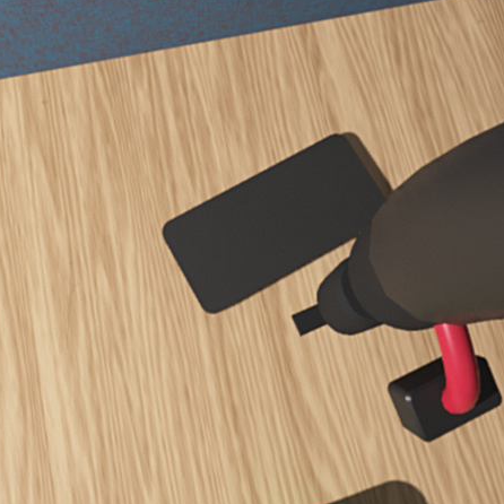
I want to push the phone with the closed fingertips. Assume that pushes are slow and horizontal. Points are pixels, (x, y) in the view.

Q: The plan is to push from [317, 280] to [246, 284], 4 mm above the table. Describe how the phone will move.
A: It slides, and turns clockwise by about 10° (seen from above).
